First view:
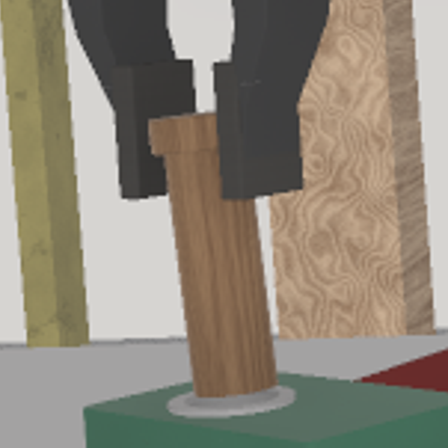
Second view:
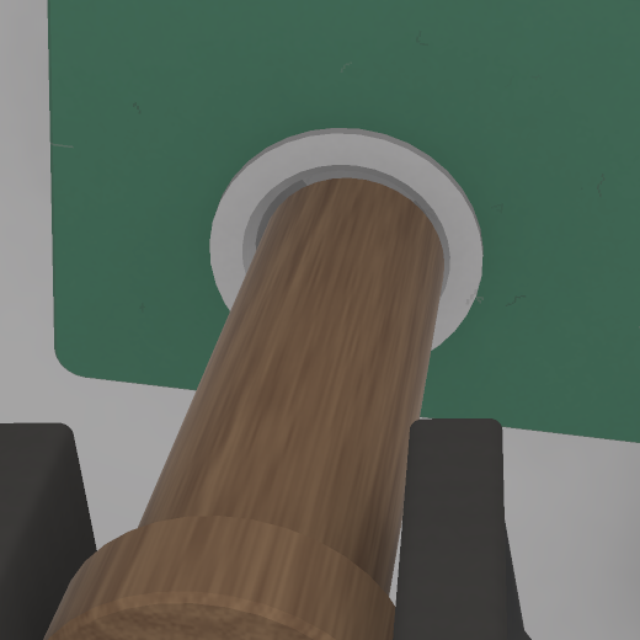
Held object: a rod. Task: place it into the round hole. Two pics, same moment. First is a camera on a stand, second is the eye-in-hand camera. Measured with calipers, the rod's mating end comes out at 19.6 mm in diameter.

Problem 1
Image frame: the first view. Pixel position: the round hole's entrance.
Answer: [231, 397]
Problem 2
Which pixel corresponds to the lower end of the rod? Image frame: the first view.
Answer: [236, 389]
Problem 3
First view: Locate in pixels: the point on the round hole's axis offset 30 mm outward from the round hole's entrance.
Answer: [221, 269]
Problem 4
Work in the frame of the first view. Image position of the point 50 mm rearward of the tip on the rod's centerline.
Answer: [209, 175]
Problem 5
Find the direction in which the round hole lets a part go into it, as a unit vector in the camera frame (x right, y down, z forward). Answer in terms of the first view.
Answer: [0.07, 1.00, 0.06]
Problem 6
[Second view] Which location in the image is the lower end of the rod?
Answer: [352, 261]
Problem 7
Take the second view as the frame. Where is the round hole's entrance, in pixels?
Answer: [346, 259]
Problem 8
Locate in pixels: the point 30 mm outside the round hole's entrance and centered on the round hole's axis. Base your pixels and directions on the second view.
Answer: [316, 422]
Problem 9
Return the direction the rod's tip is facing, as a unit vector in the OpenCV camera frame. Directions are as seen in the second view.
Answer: [0.08, -0.50, 0.86]
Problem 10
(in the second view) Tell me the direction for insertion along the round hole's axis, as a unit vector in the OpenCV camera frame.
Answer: [0.02, -0.50, 0.87]
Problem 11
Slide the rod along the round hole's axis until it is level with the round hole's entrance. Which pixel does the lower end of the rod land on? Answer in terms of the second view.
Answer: [354, 252]
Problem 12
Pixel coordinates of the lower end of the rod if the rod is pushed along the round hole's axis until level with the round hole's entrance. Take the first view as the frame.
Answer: [237, 397]
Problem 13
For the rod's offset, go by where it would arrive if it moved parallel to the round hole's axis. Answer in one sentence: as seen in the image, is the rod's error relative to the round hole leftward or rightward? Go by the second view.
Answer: Its error is rightward.
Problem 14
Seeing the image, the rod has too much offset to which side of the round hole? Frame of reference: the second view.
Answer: The right
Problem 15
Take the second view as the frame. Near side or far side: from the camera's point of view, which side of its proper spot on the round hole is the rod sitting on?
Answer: Near side
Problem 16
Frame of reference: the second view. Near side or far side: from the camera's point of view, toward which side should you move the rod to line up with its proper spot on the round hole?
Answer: Far side
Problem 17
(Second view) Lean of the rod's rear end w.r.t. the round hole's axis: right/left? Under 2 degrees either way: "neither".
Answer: left
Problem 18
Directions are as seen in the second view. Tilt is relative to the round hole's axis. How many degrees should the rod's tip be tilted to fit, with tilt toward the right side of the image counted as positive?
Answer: -3°
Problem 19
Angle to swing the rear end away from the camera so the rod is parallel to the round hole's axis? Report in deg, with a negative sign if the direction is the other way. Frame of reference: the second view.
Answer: -1
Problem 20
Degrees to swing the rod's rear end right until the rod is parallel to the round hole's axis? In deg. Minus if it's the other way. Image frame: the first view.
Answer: 3
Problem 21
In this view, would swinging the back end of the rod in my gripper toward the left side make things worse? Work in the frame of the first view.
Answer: Yes
